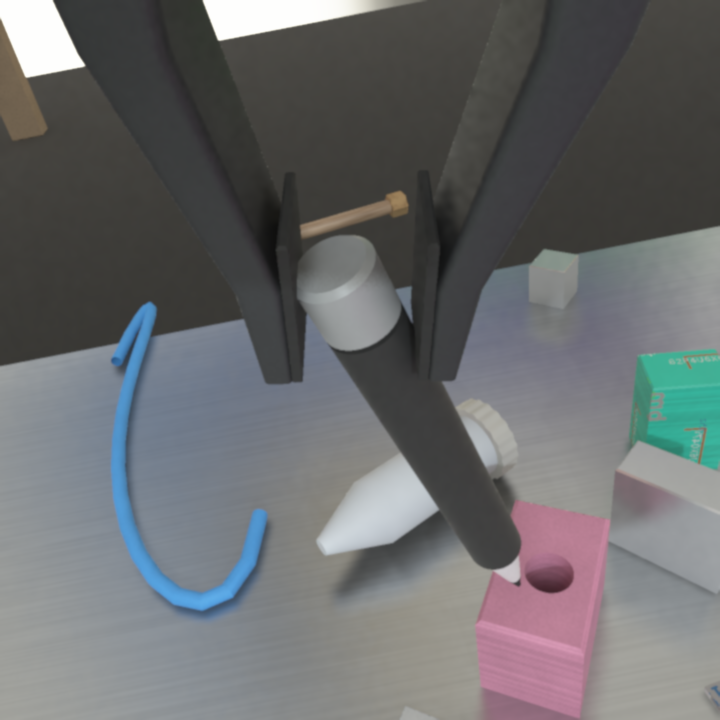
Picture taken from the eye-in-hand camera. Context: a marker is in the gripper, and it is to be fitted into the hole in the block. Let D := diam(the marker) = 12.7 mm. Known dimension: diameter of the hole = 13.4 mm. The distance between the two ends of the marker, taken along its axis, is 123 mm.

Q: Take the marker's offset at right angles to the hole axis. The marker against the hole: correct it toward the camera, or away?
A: away

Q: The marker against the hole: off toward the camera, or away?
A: toward the camera

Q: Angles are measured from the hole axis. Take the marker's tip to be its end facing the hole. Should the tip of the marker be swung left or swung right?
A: It should be swung left.

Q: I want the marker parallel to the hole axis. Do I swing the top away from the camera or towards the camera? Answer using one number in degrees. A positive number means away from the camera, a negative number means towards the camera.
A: 15.8

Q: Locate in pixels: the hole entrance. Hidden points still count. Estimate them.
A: (549, 572)

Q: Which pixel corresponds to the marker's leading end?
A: (518, 584)

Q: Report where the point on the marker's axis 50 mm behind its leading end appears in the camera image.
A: (469, 500)

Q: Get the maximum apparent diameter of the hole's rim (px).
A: 50 px

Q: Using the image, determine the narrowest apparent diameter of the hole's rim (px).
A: 40 px

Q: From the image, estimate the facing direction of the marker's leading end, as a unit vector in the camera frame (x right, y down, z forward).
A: [0.37, 0.59, 0.72]

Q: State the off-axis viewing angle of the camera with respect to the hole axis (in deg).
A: 36.1°

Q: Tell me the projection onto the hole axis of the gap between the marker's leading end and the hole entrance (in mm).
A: 7 mm

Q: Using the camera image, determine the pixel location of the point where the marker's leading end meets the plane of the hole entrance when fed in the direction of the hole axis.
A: (518, 599)

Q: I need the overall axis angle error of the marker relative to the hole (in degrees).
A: 19.0°
